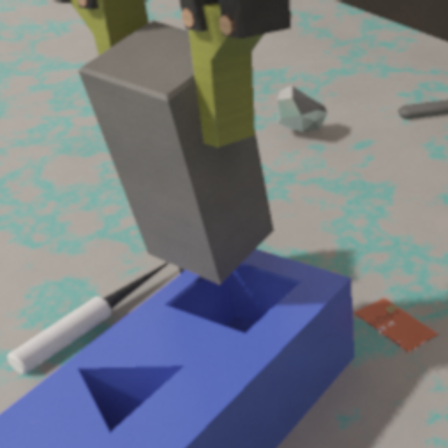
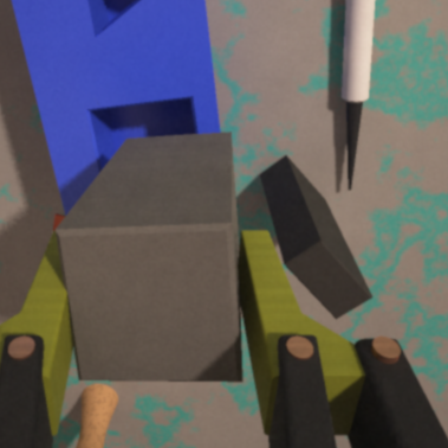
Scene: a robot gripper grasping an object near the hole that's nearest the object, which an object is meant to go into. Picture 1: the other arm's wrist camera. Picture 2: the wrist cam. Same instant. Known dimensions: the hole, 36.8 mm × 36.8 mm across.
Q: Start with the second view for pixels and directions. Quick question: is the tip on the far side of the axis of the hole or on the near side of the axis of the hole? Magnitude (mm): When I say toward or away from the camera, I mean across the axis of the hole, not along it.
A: 3.4 mm to the far side
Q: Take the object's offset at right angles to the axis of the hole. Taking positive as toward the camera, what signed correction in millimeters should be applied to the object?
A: +3.4 mm
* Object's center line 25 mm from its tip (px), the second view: (175, 212)
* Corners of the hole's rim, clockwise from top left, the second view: (88, 111), (190, 99), (203, 191), (107, 201)
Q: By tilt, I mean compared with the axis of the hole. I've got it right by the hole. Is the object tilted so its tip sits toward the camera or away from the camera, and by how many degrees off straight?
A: Tip away from the camera, 8°
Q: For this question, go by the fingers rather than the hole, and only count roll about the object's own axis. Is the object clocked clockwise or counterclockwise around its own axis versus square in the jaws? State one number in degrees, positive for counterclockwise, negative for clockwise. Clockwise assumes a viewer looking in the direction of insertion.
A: 6
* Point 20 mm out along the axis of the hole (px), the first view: (226, 249)
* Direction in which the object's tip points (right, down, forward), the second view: [0.13, -0.24, 0.96]
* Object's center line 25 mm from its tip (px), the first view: (197, 191)
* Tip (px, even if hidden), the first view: (212, 244)
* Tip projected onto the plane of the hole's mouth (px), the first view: (218, 275)
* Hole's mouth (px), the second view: (147, 152)
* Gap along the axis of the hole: 14.9 mm
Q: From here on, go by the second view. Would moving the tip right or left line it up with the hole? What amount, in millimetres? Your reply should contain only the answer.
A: 13.9 mm left
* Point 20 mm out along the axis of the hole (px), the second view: (142, 177)
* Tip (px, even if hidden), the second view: (183, 184)
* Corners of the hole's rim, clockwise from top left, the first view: (167, 304), (224, 258), (298, 282), (244, 331)
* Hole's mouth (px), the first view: (234, 292)
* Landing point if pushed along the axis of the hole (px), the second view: (183, 165)
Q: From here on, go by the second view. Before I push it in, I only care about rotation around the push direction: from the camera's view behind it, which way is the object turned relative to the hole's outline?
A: Clockwise
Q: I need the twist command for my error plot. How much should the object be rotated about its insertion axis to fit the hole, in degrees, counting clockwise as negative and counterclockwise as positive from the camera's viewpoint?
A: 2°
